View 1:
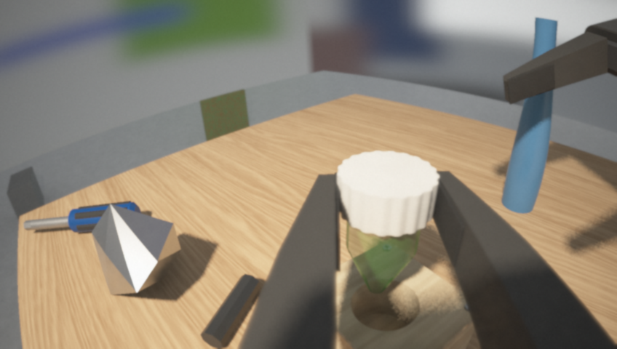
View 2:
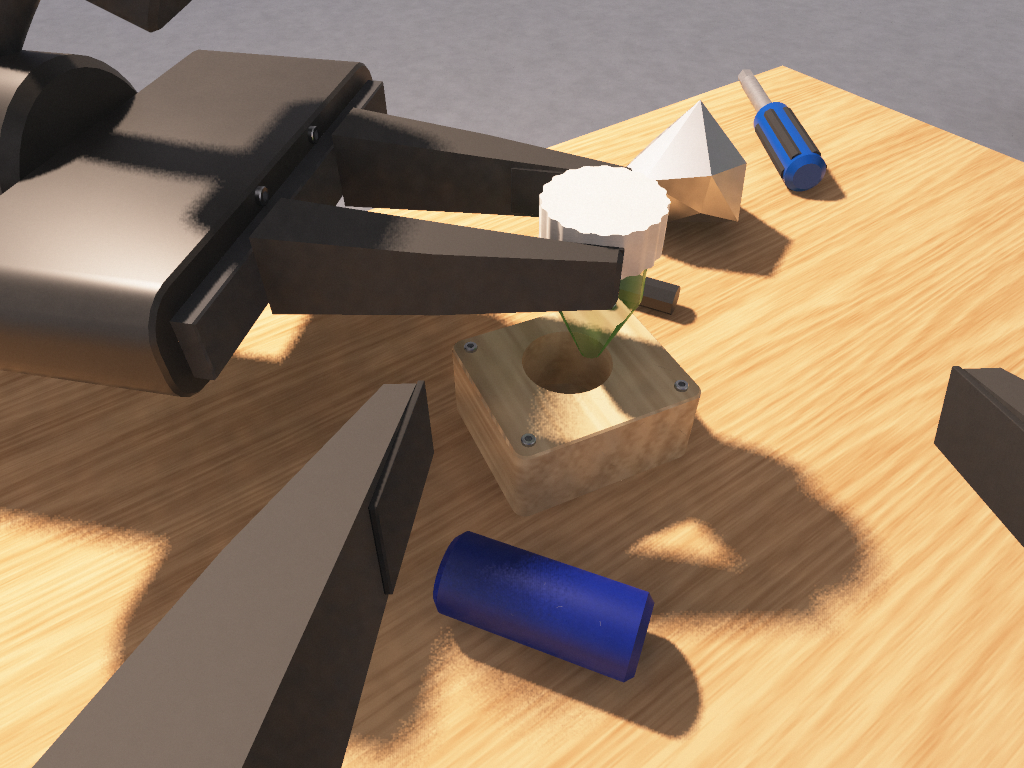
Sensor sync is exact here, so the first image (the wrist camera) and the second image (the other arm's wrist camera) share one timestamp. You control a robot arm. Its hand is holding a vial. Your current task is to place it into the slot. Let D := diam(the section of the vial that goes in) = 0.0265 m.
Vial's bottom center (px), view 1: (376, 287)
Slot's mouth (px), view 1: (385, 303)
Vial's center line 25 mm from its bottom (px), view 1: (382, 241)
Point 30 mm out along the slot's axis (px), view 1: (392, 246)
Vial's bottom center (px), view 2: (590, 350)
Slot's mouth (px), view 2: (567, 361)
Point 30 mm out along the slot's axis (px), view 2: (573, 283)
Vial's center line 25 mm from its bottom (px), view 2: (596, 286)
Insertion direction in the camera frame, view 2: [0.00, 0.71, 0.71]
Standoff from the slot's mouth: 3 mm
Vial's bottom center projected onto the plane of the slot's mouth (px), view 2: (589, 357)
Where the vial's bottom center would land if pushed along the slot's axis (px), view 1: (376, 292)
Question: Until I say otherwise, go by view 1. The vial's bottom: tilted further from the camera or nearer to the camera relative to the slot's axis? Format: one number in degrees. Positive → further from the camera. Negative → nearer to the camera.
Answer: 0
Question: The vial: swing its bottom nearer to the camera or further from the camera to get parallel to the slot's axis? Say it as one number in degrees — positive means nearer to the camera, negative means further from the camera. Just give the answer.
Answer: 0
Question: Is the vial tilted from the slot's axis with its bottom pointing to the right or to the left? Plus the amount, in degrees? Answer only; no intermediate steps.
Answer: 1° left
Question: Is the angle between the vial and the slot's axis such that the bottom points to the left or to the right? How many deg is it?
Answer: 1° left
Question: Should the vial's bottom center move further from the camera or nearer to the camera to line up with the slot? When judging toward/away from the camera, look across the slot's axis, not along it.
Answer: Nearer
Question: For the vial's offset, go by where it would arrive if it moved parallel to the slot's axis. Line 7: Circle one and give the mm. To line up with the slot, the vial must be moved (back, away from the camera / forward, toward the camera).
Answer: Forward, toward the camera, 6 mm
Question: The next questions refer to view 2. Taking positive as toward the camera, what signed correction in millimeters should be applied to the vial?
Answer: +3 mm
